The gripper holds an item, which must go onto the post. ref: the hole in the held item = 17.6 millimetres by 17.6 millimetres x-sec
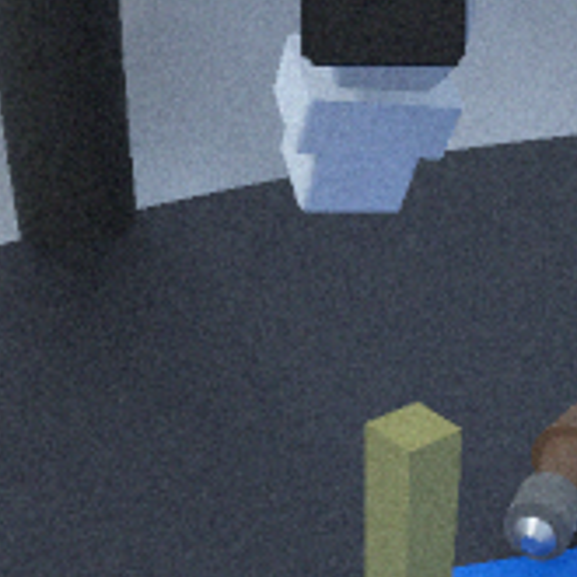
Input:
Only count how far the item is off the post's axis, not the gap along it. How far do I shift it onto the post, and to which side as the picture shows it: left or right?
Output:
16.7 mm to the right
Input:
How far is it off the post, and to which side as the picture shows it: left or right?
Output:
16.7 mm to the left
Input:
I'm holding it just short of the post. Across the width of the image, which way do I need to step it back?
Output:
To the right.
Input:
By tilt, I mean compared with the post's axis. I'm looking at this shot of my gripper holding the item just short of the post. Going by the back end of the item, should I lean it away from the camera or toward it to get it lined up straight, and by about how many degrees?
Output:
Away from the camera, 21°
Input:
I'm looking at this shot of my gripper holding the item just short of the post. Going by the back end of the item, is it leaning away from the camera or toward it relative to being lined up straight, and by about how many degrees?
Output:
Toward the camera, 21°
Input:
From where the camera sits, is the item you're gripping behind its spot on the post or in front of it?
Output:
In front
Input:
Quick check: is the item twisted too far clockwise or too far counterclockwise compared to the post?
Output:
clockwise
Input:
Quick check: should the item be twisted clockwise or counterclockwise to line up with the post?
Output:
counterclockwise
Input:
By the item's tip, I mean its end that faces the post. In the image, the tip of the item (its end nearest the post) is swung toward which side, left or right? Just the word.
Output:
left
